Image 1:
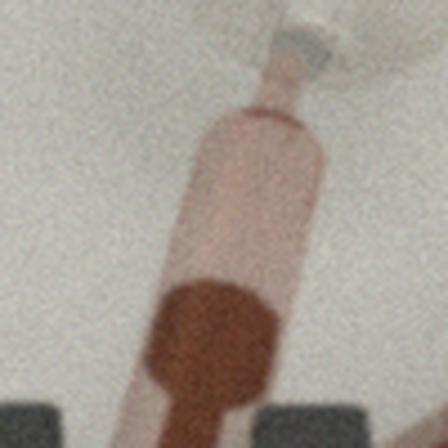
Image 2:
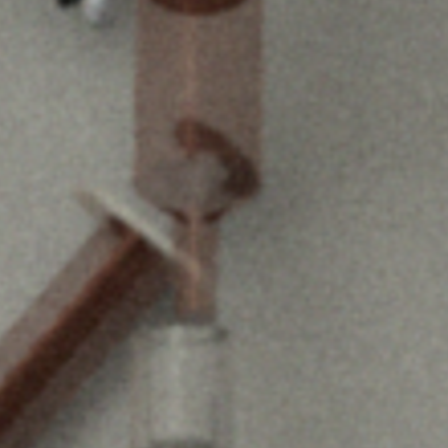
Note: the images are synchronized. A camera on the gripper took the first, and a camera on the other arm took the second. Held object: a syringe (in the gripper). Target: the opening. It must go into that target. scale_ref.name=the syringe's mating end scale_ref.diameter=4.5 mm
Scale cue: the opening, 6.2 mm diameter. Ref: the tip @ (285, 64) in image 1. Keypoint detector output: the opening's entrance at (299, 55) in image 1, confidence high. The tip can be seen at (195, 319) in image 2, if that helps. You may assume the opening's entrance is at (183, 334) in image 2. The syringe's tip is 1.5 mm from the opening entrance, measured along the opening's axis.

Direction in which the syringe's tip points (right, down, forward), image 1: [0.25, -0.77, 0.59]
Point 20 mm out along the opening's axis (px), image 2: (184, 124)
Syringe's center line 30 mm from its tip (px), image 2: (199, 23)
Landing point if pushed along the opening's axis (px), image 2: (195, 334)
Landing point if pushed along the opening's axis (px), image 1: (288, 55)
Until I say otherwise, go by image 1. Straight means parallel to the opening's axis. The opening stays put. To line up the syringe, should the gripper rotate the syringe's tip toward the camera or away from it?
Rotate the tip 5° away from the camera.
